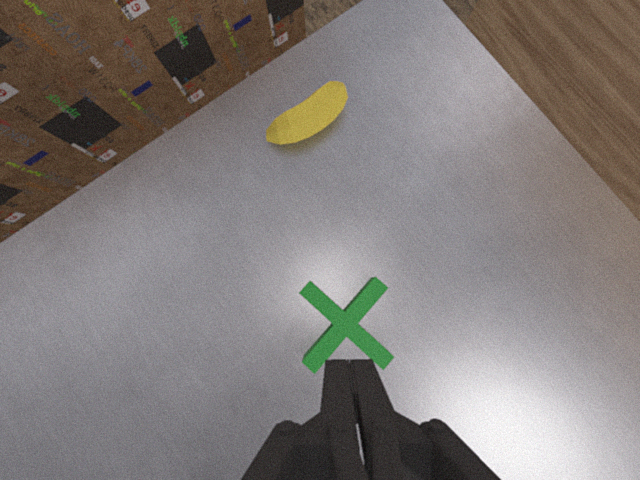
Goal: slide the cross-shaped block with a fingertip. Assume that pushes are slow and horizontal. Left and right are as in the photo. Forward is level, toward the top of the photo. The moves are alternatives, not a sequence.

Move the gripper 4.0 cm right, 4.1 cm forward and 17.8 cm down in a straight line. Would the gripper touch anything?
Yes.

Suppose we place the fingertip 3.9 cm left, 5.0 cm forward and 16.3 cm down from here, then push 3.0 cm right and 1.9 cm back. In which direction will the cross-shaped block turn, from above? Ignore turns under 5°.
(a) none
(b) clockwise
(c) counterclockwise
b

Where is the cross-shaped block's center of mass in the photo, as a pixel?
[344, 322]
